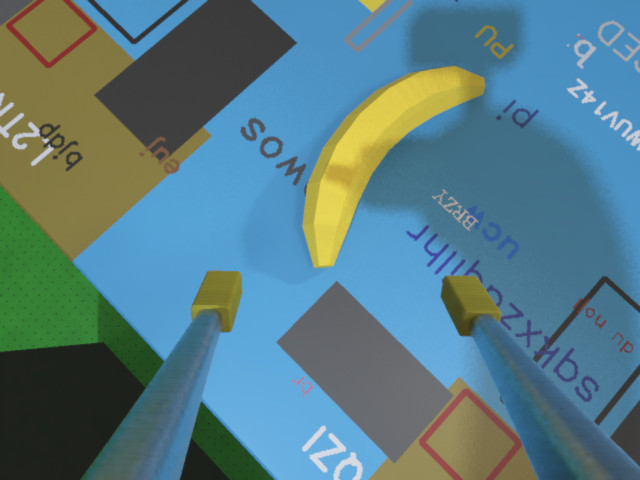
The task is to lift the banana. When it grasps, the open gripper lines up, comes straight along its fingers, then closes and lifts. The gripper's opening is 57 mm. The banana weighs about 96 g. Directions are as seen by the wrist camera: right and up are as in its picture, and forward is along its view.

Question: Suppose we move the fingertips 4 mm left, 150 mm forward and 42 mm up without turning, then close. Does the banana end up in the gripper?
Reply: Yes

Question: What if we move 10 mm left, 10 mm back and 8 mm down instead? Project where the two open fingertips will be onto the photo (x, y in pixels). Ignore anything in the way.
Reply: (195, 316) and (412, 320)
